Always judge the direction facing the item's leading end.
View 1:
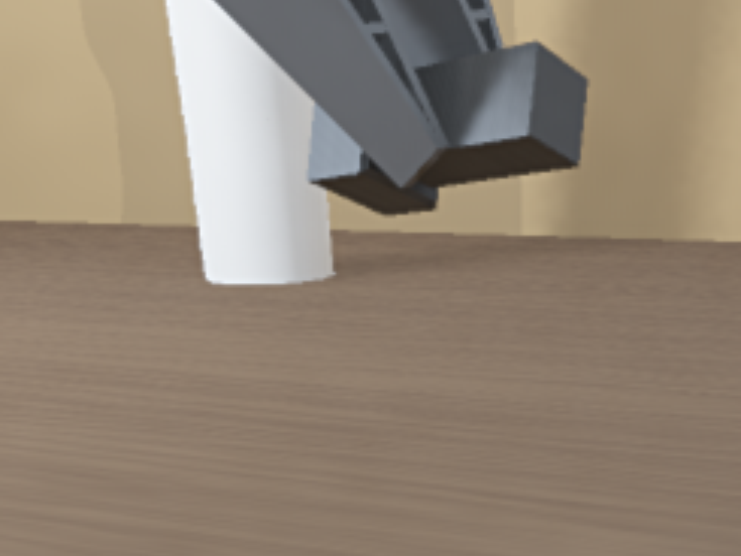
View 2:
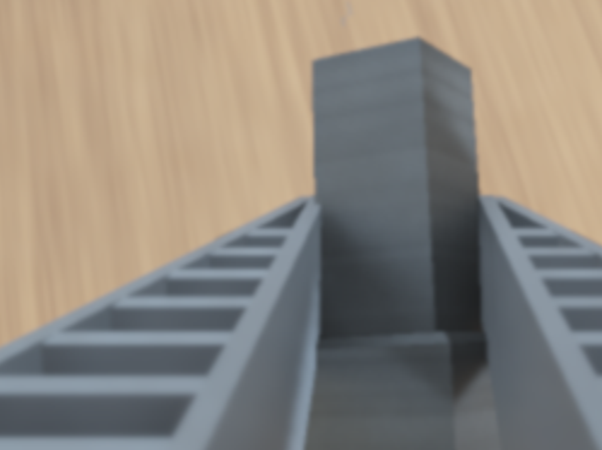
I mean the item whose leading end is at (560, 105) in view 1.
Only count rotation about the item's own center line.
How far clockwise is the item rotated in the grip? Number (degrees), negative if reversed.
28
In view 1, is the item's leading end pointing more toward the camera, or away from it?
Toward
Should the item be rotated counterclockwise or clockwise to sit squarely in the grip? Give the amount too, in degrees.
28° counterclockwise
